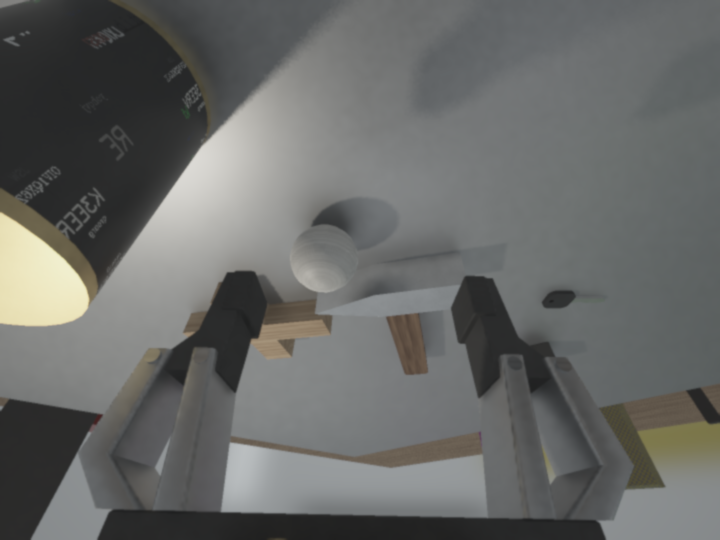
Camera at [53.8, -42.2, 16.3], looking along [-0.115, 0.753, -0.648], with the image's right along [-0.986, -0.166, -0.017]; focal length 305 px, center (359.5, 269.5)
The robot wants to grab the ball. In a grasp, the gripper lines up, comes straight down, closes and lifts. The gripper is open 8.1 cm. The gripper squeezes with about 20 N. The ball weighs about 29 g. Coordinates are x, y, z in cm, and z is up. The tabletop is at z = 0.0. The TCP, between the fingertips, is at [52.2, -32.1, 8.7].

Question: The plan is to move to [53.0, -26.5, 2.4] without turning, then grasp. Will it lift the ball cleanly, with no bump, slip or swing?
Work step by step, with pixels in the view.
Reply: Open fingertips: [277, 262] and [395, 265]
Their height above the table: 2.4 cm
Way in: clear.
The fingers overlap it by 2.1 cm from their tips.
Width at the pads: 4.5 cm
Once gripped, the pads press on it about 10° from head-on.
Weight: about 29 g
Center of mass: [324, 258], 0.4 cm horizontally from the middle of where it's gripped
The pads can hold that.
Answer: Yes

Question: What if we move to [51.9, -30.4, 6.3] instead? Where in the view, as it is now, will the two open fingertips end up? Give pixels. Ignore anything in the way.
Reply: [281, 272] and [440, 275]

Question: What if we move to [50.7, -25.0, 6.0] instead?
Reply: [303, 322] and [426, 324]

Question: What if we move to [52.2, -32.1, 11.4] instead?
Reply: [245, 348] and [470, 353]

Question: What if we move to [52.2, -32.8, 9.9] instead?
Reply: [253, 302] and [470, 307]

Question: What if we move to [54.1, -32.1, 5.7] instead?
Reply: [235, 233] and [406, 237]

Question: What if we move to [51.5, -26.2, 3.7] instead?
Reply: [297, 282] and [417, 285]

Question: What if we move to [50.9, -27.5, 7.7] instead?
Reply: [297, 326] and [443, 329]
